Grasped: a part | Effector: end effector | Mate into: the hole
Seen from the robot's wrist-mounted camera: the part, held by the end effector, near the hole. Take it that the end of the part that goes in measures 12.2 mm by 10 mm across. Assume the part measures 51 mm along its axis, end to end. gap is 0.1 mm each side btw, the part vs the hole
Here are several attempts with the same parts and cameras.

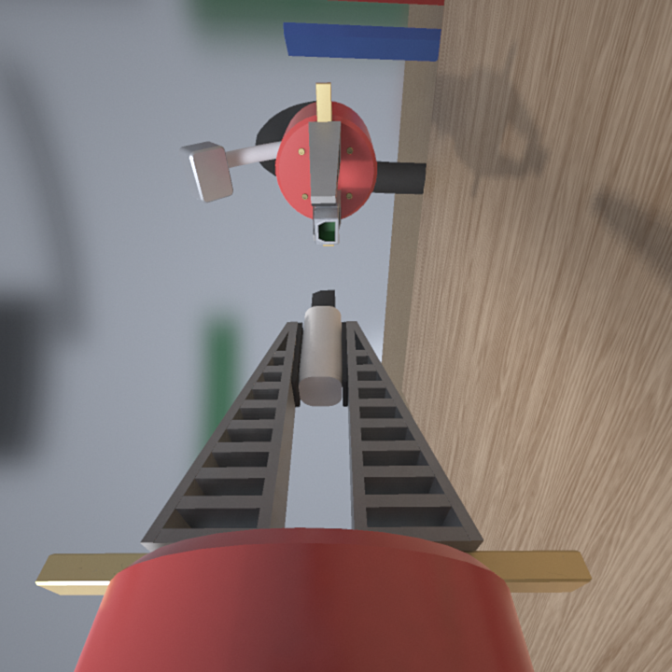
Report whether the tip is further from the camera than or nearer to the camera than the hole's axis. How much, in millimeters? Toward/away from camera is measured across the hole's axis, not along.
0.0 mm
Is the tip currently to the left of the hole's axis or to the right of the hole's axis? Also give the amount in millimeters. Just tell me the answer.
0.0 mm
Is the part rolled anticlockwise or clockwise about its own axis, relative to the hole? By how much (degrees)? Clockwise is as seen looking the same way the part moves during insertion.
0 degrees
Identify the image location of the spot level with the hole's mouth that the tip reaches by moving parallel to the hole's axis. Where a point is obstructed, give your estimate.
x=326, y=232

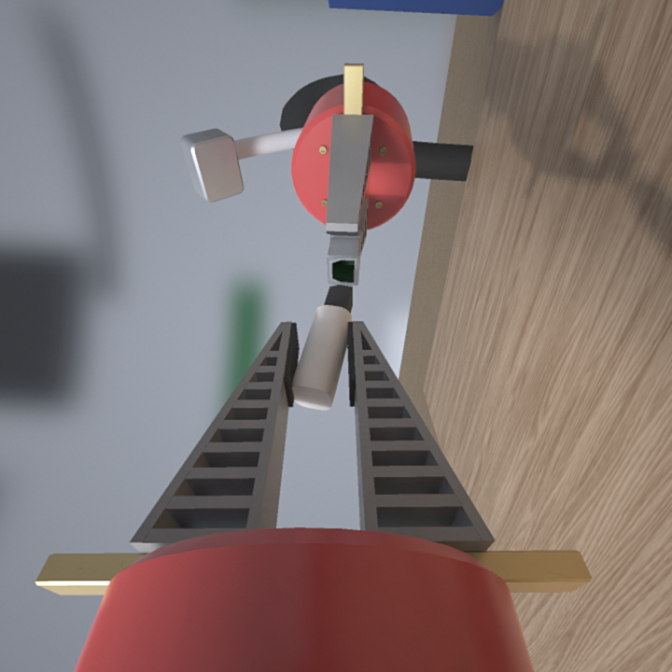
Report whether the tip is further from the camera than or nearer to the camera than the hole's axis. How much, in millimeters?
further, 2.5 mm
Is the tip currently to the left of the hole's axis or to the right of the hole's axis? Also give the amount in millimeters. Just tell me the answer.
right, 0.6 mm
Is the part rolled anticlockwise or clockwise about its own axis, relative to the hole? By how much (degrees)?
0 degrees
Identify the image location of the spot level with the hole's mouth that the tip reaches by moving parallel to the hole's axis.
x=343, y=276

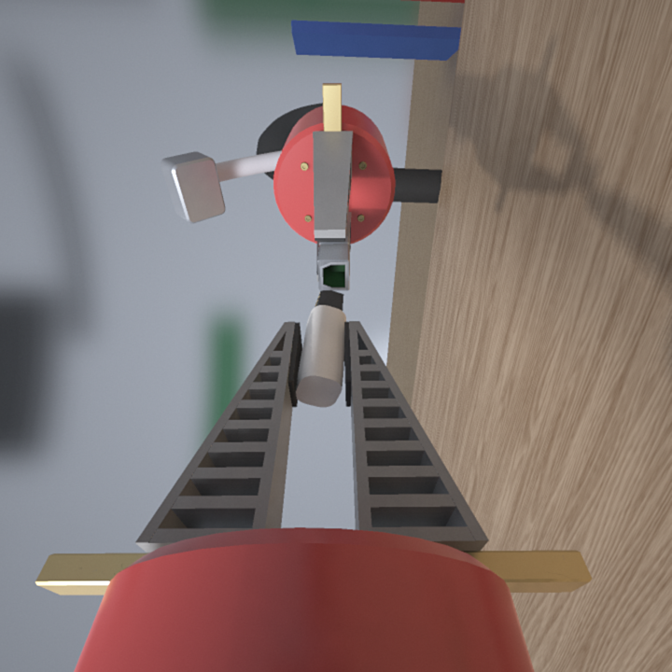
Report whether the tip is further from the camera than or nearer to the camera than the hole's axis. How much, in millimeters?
further, 6.5 mm
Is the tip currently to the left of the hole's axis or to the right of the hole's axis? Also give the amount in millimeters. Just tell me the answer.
left, 1.9 mm
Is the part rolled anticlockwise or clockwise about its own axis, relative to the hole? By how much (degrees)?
clockwise, 19 degrees
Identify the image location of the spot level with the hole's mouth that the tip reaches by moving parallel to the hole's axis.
x=329, y=288

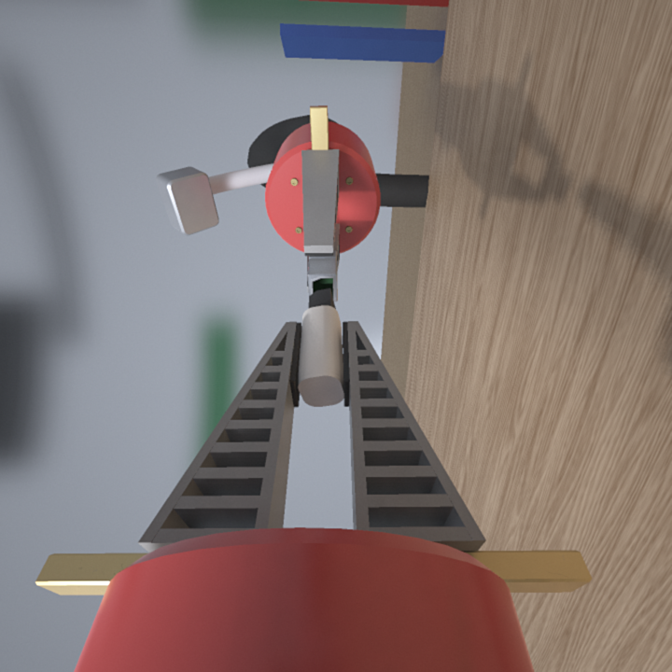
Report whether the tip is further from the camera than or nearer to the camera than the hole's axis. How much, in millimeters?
nearer, 4.9 mm
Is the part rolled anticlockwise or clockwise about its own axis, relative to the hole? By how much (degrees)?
anticlockwise, 11 degrees
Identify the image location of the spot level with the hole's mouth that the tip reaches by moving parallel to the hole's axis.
x=323, y=280

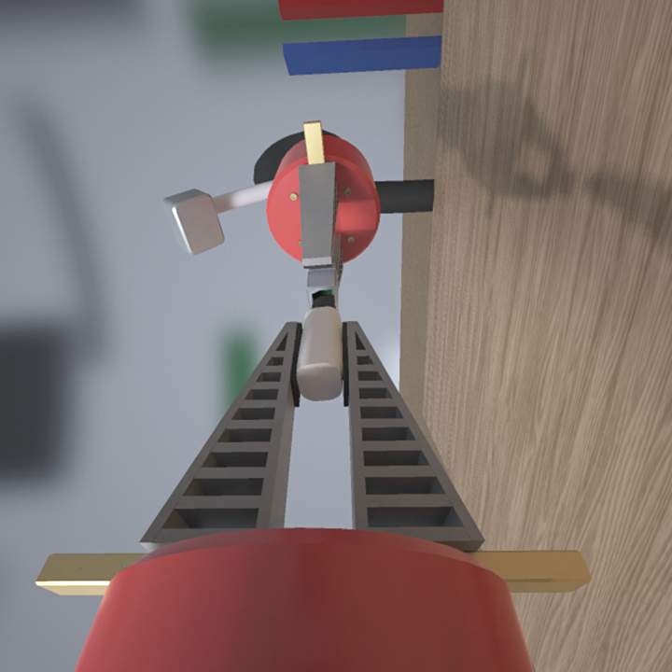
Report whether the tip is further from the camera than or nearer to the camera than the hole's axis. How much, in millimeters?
nearer, 5.6 mm
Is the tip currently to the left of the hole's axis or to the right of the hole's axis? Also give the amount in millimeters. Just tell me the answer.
right, 1.1 mm
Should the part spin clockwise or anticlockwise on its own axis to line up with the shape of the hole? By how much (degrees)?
clockwise, 2 degrees
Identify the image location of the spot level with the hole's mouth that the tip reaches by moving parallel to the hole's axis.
x=325, y=291

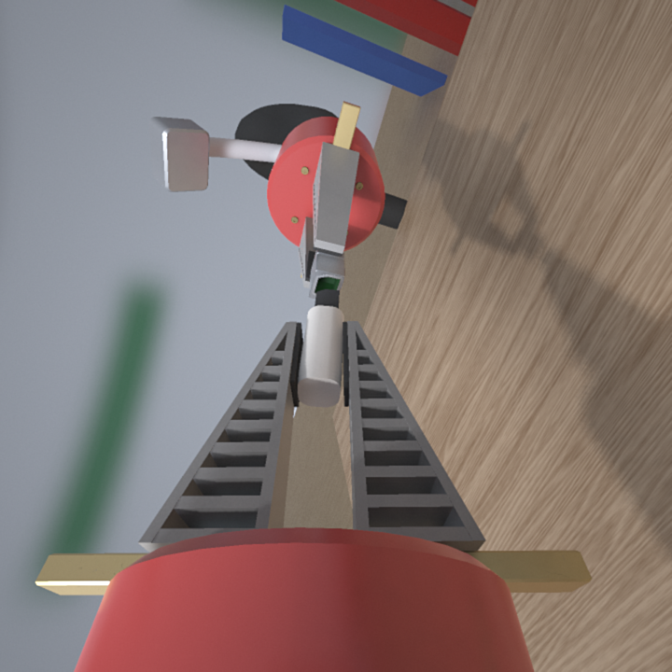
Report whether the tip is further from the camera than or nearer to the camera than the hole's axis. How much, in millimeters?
nearer, 2.0 mm
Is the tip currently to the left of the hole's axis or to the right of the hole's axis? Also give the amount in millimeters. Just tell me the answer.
right, 0.6 mm
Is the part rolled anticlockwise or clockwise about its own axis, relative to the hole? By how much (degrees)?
anticlockwise, 12 degrees
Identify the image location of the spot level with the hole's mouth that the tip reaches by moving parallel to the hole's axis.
x=327, y=284

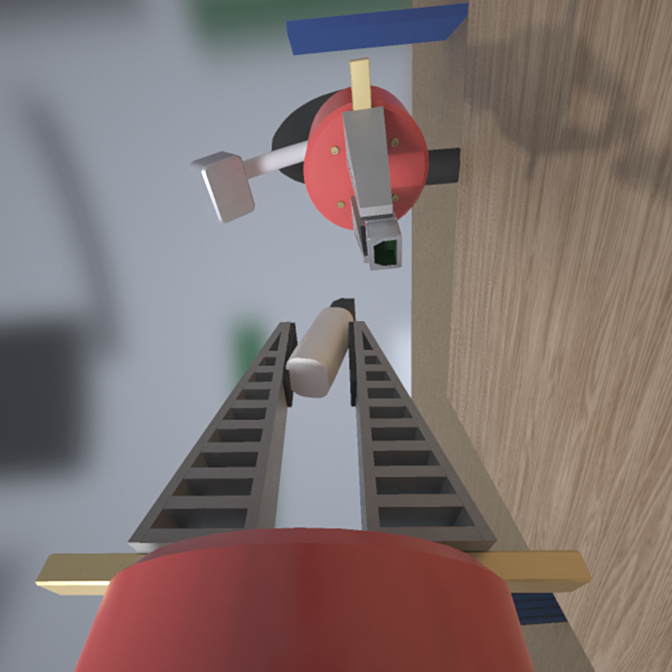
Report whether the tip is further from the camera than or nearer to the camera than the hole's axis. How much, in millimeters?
further, 18.0 mm
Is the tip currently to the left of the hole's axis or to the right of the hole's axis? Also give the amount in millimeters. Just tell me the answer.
left, 20.6 mm
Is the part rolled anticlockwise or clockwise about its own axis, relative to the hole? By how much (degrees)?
0 degrees
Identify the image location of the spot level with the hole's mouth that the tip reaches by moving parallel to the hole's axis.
x=344, y=292

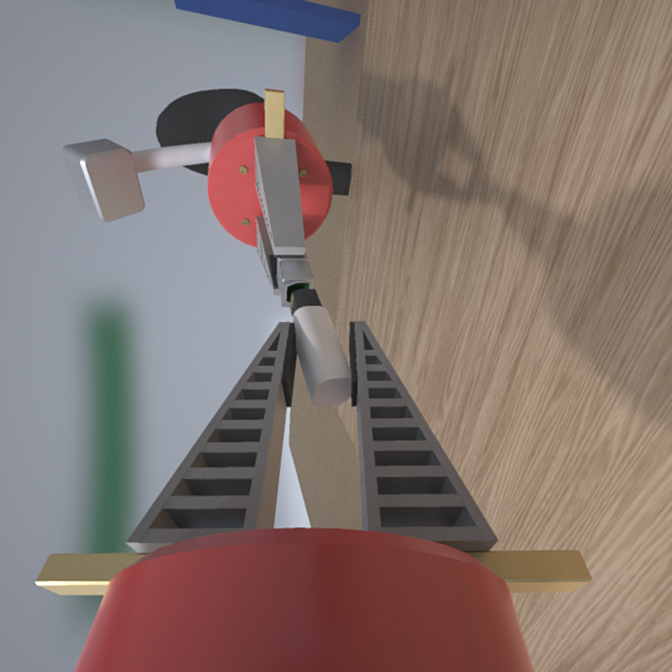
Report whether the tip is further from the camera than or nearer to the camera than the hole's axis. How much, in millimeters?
nearer, 3.5 mm
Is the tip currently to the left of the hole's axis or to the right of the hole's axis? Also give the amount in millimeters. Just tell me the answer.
right, 1.3 mm
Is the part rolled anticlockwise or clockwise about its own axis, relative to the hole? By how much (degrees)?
clockwise, 5 degrees
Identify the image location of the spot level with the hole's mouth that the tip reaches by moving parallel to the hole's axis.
x=299, y=287
